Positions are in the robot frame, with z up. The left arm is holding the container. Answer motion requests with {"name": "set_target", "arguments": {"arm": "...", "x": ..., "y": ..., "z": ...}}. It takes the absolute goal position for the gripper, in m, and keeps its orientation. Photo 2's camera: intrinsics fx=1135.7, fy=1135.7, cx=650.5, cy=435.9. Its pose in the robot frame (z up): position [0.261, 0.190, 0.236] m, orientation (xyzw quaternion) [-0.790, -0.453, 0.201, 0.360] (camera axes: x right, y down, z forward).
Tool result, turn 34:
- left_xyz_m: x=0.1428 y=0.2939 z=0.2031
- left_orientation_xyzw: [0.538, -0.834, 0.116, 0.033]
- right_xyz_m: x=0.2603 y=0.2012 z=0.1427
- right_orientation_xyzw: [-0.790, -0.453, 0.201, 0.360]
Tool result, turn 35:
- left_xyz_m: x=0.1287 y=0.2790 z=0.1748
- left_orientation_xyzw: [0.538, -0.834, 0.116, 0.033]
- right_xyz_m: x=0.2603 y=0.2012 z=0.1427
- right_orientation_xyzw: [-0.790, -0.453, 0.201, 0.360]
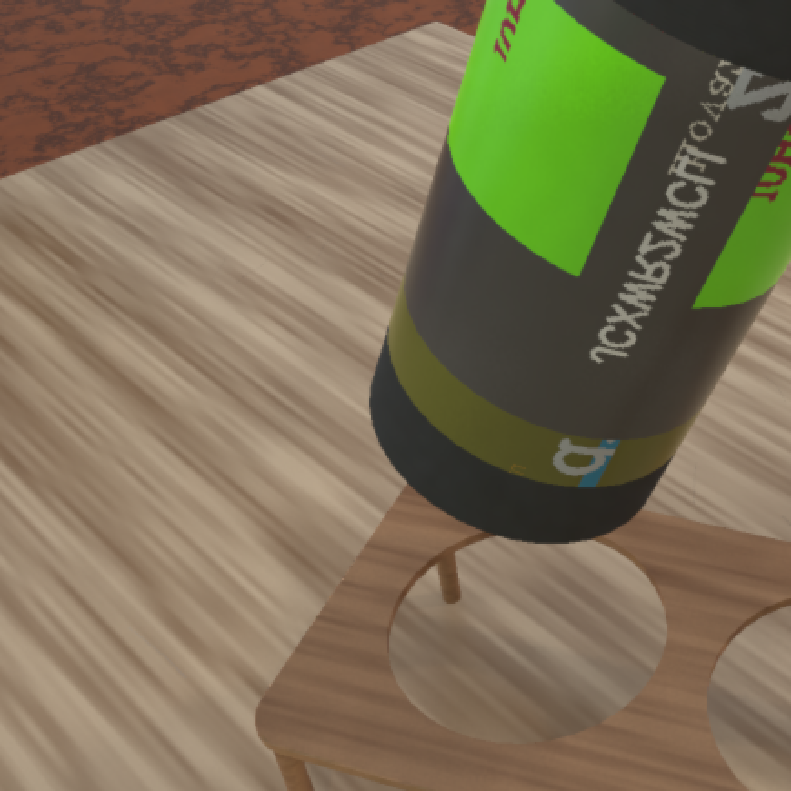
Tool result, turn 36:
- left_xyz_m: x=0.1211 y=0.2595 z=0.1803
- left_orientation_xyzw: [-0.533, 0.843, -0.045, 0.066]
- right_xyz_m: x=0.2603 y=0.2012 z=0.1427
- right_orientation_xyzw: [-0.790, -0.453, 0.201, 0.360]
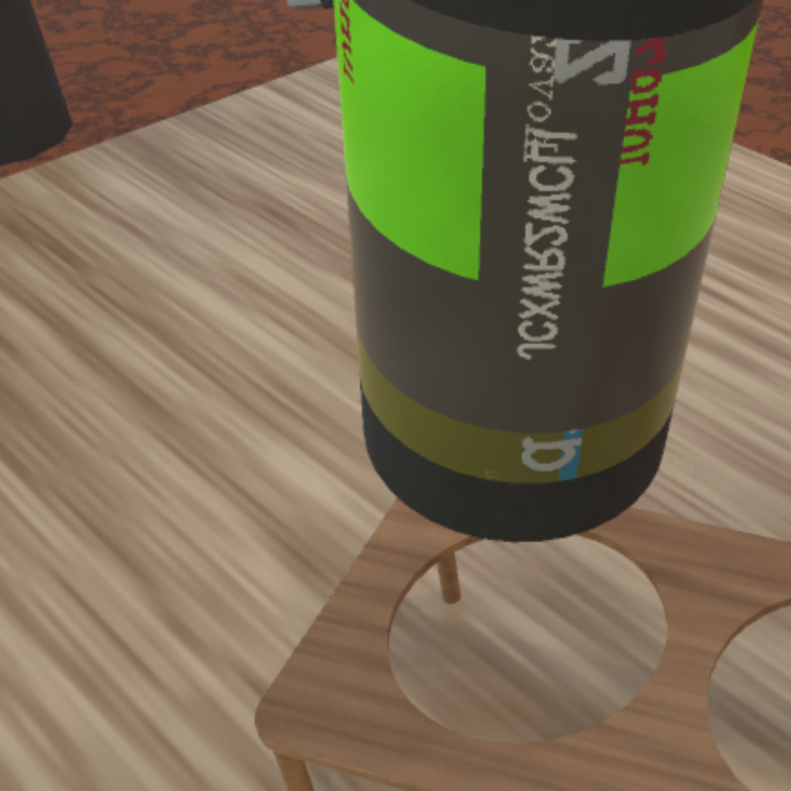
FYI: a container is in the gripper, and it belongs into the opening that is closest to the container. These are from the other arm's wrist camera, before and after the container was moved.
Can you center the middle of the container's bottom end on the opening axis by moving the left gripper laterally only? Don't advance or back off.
{"name": "set_target", "arguments": {"arm": "left", "x": 0.1276, "y": 0.2554, "z": 0.1803}}

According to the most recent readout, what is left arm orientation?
[-0.533, 0.843, -0.045, 0.066]

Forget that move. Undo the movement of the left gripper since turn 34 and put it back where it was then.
{"name": "set_target", "arguments": {"arm": "left", "x": 0.1428, "y": 0.2939, "z": 0.2031}}

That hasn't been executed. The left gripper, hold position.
{"name": "set_target", "arguments": {"arm": "left", "x": 0.1211, "y": 0.2595, "z": 0.1803}}
